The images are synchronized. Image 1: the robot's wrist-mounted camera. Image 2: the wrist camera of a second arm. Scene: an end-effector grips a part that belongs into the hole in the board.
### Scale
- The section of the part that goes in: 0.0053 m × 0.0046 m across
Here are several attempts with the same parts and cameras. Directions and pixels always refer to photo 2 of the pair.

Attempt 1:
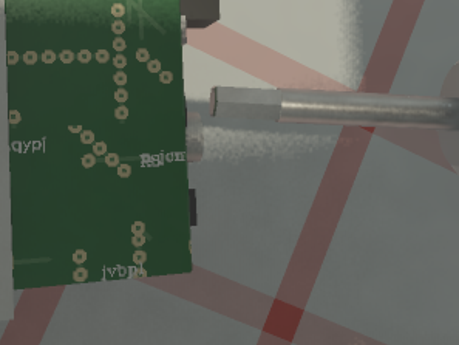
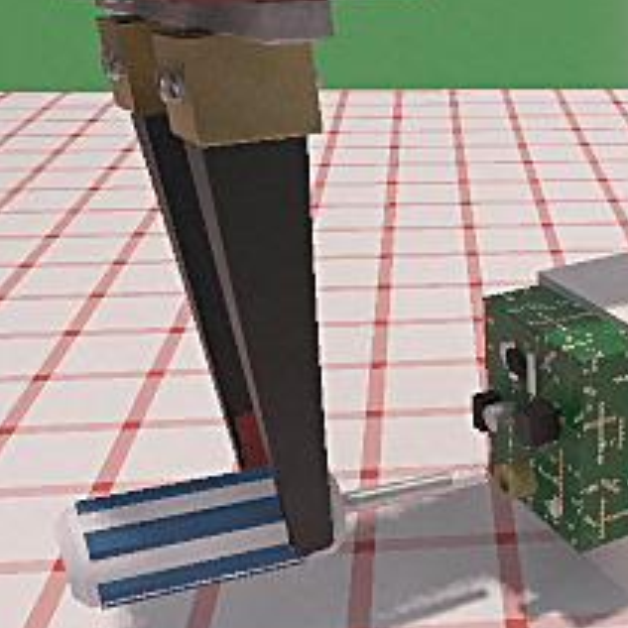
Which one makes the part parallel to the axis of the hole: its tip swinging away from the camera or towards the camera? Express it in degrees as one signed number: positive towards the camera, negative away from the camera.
-3
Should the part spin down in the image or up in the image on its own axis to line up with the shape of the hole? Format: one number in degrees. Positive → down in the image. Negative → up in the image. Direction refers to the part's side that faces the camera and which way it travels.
5
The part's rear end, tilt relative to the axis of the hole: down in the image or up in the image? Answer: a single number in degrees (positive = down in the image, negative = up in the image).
-5
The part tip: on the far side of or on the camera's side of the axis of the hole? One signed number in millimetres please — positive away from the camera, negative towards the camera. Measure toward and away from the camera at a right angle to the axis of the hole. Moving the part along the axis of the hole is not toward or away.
-2.9
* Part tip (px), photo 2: [484, 474]

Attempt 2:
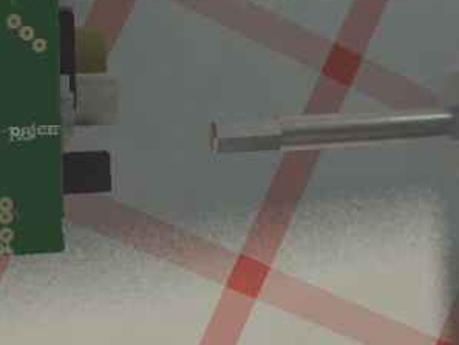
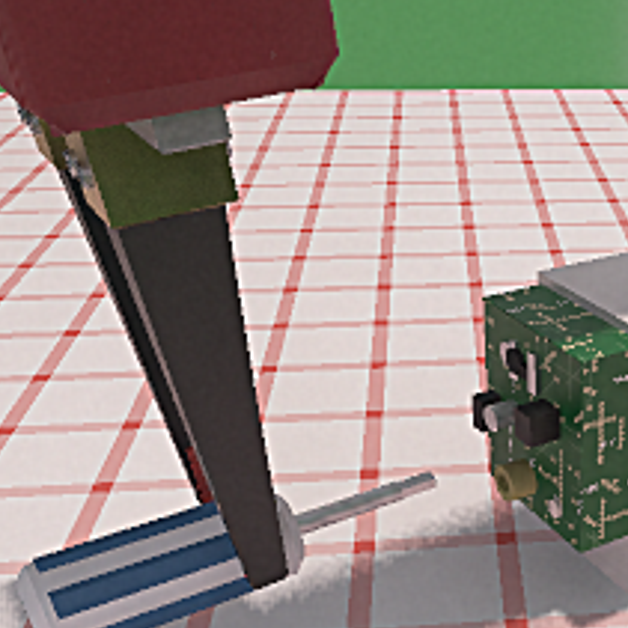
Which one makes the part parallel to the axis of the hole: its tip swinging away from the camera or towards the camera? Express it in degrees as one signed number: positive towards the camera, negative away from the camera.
0
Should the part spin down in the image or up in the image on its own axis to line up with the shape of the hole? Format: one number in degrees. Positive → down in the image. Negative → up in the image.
0
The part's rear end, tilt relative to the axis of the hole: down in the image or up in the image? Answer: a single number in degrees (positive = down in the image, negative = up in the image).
2
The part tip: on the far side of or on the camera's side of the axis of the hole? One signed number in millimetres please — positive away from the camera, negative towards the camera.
9.4
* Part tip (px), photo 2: [432, 479]

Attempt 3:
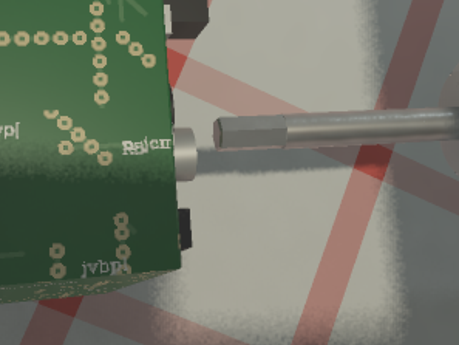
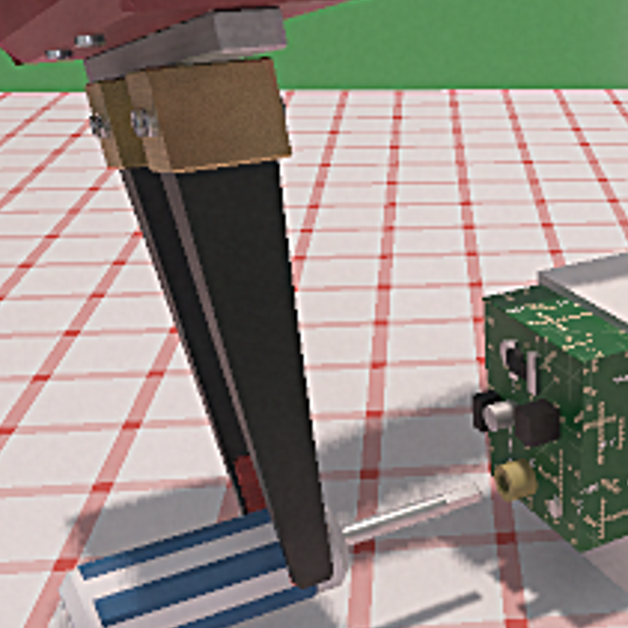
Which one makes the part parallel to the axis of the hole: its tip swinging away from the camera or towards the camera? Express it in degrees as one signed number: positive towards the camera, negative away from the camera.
0
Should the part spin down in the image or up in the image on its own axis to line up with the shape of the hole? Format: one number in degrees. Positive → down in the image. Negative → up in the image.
0
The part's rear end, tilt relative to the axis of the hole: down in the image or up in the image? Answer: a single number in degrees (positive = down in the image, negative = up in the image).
0
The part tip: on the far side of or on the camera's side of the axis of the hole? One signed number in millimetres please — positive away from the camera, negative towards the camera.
0.1
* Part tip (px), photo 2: [477, 492]

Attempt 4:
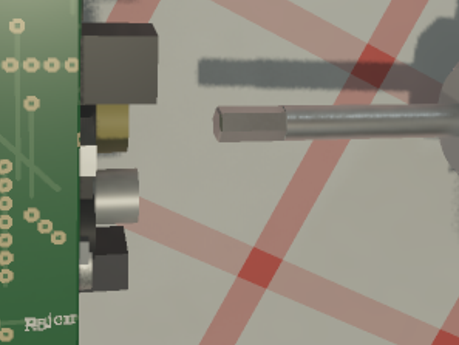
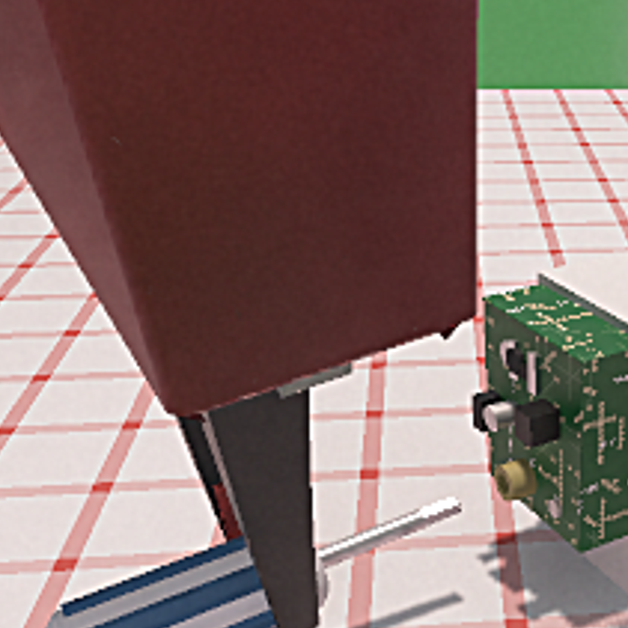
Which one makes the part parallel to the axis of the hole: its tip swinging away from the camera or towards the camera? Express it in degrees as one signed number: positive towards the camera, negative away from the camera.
-4
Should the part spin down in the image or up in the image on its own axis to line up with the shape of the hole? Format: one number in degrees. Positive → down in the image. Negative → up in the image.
8
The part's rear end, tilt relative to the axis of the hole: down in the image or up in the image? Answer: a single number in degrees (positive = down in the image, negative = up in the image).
3
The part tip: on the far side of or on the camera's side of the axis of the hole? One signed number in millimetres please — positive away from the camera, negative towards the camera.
3.9
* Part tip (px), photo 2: [456, 504]

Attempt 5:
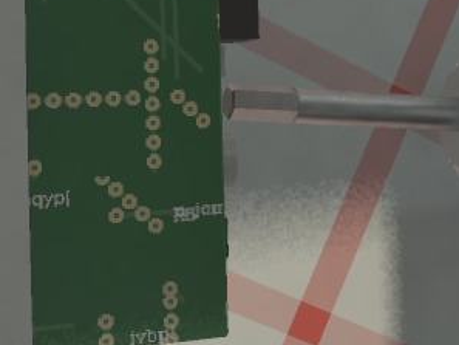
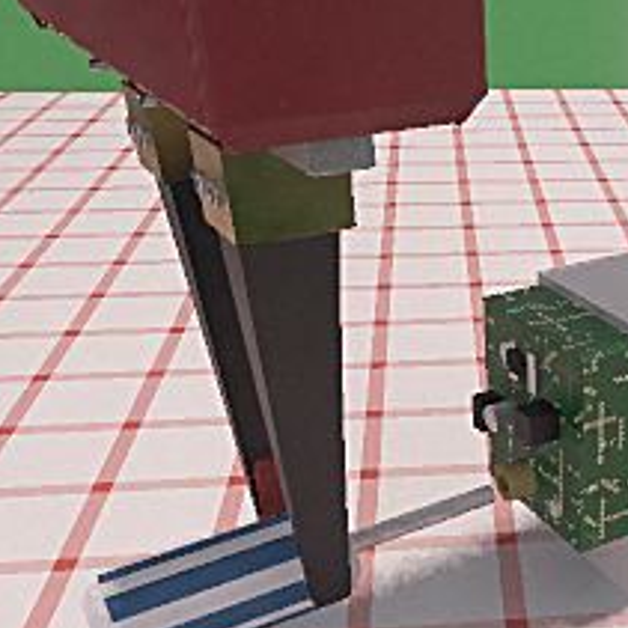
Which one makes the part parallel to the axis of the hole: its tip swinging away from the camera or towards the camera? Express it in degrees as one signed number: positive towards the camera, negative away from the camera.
-7
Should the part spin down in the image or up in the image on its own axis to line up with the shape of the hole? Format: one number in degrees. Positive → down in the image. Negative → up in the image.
20
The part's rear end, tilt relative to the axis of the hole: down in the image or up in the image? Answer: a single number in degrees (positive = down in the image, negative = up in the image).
1
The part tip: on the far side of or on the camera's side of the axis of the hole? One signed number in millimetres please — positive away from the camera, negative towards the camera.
-1.1
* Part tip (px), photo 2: [491, 493]

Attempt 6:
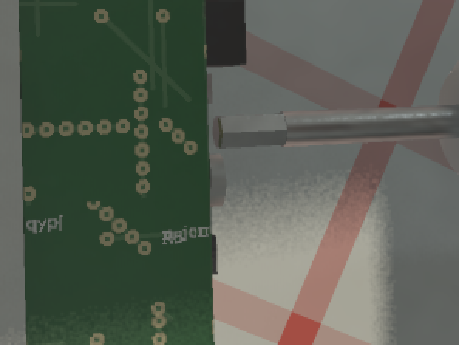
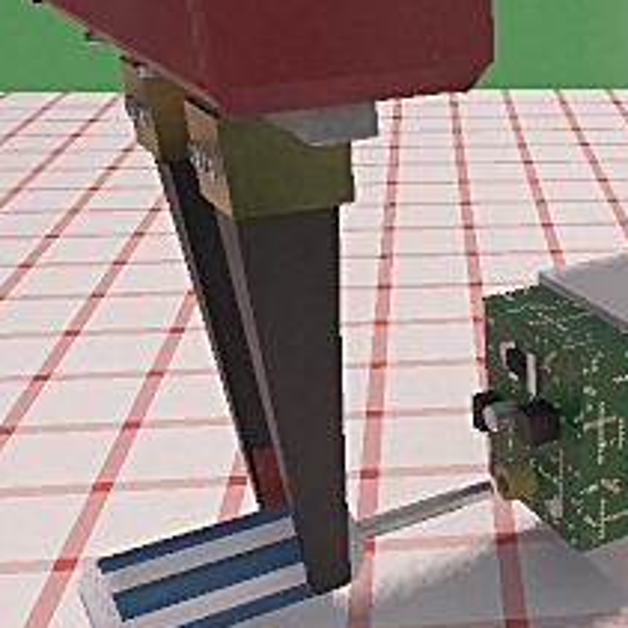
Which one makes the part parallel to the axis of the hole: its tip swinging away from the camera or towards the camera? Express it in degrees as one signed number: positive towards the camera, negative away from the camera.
0
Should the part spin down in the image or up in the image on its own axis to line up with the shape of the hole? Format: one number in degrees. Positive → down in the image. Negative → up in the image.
0
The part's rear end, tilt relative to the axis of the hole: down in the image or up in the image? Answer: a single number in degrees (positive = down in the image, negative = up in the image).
0
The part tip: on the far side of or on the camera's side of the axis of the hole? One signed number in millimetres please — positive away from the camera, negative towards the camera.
0.0
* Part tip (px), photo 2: [489, 488]
